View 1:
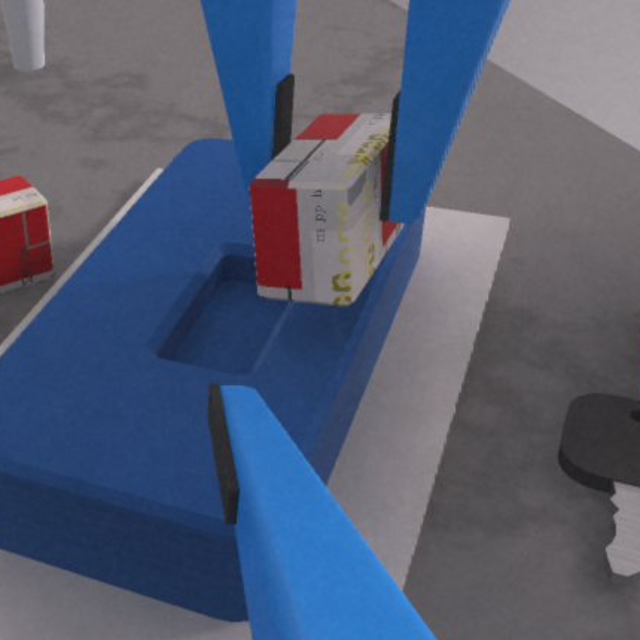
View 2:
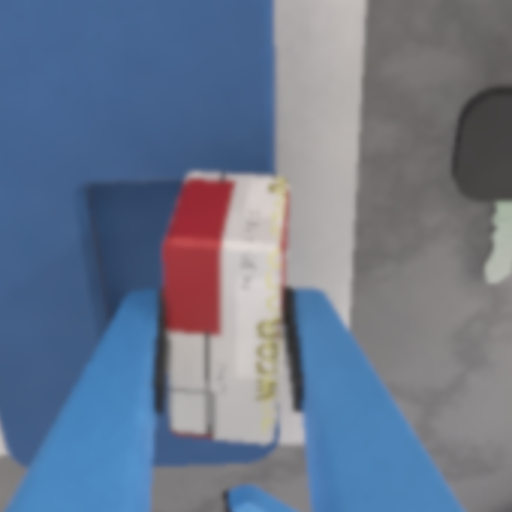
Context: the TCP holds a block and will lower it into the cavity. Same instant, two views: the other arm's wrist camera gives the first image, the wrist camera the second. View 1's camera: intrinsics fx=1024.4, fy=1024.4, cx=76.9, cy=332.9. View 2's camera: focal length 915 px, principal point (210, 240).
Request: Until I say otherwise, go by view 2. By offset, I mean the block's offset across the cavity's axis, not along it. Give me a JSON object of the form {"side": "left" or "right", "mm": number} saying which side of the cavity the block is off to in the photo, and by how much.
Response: {"side": "right", "mm": 18}
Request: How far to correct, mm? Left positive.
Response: 18 mm
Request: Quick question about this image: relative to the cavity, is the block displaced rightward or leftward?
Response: It's displaced rightward.
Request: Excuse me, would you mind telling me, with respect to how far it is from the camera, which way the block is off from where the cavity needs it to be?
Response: Too near the camera
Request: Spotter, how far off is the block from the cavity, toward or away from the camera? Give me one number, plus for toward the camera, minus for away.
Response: +9 mm
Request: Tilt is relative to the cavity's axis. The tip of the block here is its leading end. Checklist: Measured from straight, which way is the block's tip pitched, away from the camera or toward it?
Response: The tip is pitched 5° away from the camera.
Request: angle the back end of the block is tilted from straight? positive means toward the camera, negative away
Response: +5°
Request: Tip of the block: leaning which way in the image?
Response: Right
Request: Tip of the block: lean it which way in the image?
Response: Left
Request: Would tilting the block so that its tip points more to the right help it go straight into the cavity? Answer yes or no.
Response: no
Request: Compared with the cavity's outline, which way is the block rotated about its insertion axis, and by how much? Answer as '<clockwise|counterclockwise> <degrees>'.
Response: clockwise 2
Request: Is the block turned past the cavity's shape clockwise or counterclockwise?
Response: clockwise
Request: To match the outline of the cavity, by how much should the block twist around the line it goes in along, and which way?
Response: Anticlockwise, 2°.
